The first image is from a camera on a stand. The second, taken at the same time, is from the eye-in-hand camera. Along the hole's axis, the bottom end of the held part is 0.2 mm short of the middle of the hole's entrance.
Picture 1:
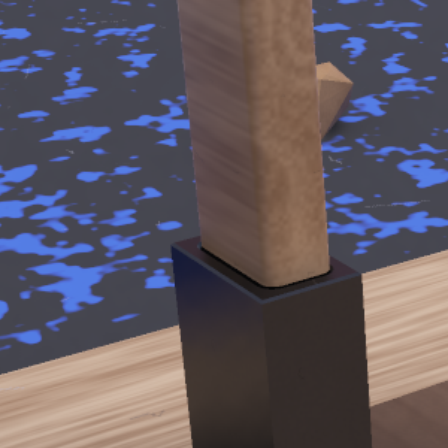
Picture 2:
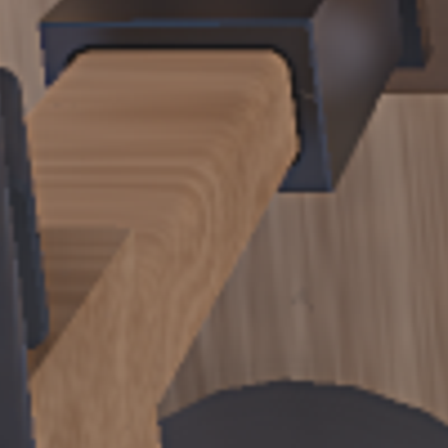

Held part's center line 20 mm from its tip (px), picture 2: [125, 189]
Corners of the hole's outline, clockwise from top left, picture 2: [65, 50], [286, 48], [301, 167], [80, 165]
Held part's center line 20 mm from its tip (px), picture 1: [253, 124]
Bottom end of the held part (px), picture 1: [264, 256]
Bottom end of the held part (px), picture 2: [182, 108]
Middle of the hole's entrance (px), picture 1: [264, 257]
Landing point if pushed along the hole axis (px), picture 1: [264, 257]
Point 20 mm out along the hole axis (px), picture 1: [253, 125]
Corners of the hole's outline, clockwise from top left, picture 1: [194, 243], [260, 225], [336, 270], [268, 291]
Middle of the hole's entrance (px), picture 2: [181, 107]
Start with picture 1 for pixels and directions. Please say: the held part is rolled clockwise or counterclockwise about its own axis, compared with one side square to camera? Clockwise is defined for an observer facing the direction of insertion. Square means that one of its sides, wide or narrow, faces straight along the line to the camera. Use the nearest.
Counterclockwise
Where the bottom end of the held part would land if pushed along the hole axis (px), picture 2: [182, 107]
